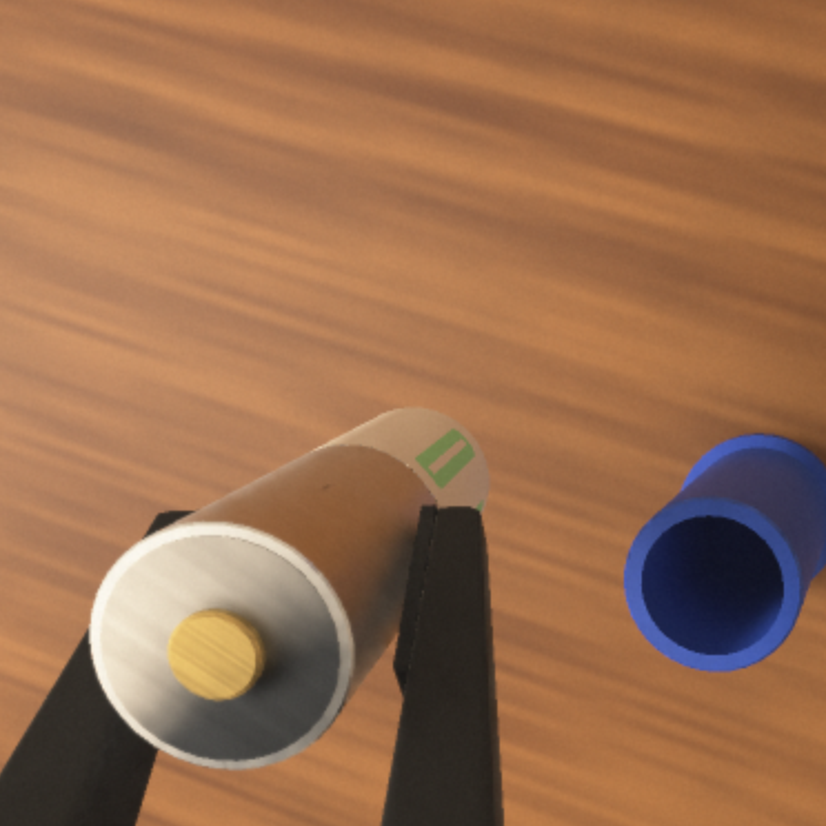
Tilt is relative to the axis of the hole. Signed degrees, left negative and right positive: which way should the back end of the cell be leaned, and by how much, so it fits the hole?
-13°

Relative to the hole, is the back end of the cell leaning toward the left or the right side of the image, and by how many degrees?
Toward the right side, 13 degrees

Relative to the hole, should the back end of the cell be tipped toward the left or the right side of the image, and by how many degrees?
Toward the left side, 13 degrees

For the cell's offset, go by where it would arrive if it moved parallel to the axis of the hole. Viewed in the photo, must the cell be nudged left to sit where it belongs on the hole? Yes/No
No

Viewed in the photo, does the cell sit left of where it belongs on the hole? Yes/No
Yes

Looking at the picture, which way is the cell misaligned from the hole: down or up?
Up

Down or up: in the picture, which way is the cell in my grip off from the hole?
up
